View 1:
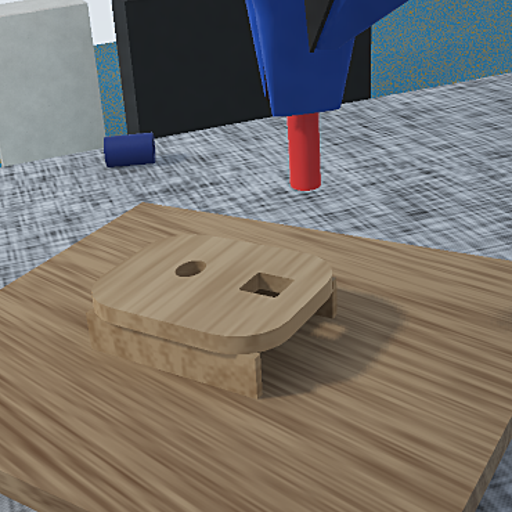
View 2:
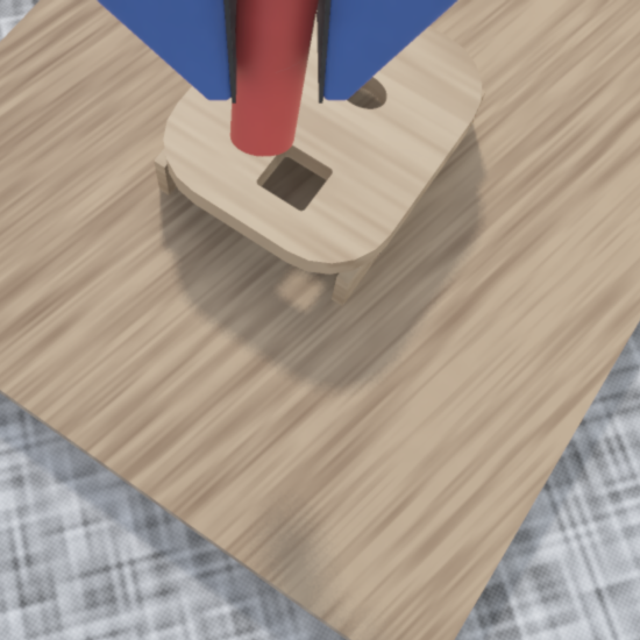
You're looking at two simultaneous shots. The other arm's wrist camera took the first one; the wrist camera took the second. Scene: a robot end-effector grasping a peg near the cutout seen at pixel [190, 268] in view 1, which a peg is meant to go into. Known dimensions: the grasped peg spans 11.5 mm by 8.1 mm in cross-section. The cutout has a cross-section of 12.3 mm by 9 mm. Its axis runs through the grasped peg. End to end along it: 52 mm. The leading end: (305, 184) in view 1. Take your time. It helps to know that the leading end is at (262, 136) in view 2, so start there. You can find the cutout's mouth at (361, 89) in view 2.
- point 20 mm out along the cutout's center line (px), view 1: (185, 211)
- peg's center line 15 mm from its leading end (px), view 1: (303, 130)
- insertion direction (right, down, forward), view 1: [0.13, 0.90, 0.42]
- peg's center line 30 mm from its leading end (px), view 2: (274, 25)
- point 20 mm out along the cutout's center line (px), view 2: (373, 32)
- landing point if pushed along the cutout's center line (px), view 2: (260, 222)
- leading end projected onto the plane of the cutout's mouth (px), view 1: (308, 293)
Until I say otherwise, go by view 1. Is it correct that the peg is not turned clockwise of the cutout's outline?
Yes
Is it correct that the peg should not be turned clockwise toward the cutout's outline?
No
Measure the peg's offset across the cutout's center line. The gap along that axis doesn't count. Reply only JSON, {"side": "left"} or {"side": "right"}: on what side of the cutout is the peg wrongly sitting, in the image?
{"side": "right"}
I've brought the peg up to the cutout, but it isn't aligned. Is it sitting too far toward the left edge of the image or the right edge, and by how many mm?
The right edge, 35.1 mm
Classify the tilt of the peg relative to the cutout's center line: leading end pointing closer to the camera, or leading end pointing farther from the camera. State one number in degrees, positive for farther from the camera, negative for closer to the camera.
-3
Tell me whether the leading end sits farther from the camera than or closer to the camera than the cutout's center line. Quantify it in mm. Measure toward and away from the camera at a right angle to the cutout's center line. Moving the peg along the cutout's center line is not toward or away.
closer, 21.0 mm
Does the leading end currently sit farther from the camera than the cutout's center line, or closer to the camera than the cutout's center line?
closer
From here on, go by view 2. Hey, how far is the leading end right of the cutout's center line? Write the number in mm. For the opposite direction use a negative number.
-18.6
